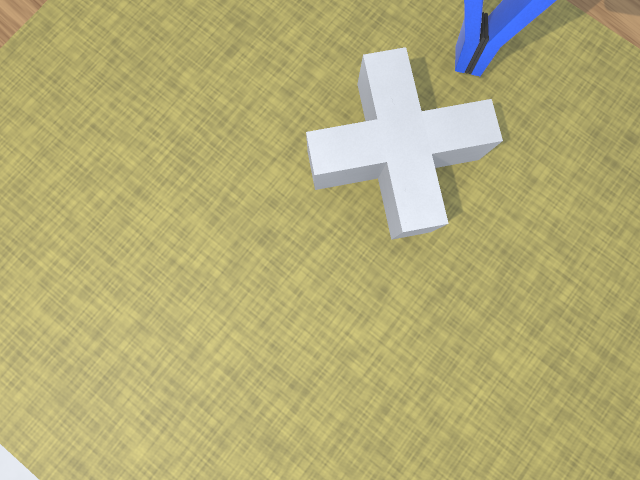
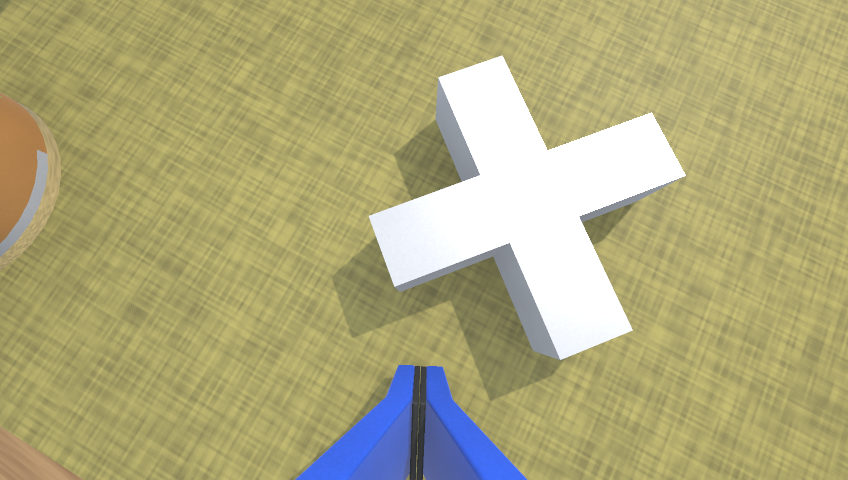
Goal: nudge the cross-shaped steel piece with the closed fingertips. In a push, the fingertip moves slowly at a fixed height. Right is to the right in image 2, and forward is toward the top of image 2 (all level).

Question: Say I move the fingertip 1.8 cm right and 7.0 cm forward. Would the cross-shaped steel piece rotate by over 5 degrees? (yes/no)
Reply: yes
